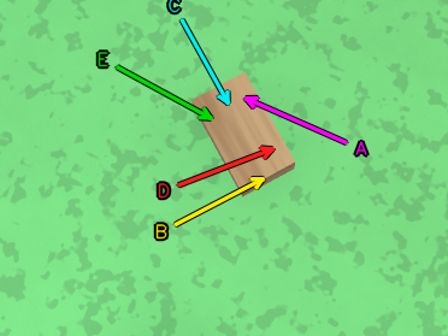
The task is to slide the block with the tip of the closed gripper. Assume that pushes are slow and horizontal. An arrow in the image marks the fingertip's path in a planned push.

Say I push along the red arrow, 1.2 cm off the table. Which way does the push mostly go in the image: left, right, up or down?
right

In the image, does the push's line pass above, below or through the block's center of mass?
Below it

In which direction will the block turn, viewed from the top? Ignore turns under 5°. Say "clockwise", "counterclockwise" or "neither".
counterclockwise
